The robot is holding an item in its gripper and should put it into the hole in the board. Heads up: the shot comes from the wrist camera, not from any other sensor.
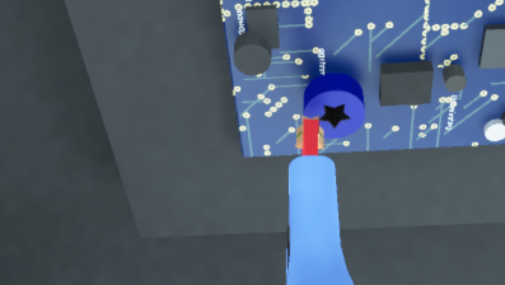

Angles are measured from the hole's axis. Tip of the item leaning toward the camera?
No

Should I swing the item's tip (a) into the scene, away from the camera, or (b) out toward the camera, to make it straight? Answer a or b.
b

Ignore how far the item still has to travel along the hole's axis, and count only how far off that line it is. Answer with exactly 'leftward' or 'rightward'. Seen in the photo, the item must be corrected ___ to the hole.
rightward

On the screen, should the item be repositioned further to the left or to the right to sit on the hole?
It should be repositioned further to the right.

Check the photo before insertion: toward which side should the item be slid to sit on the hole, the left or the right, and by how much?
The right, 5 mm
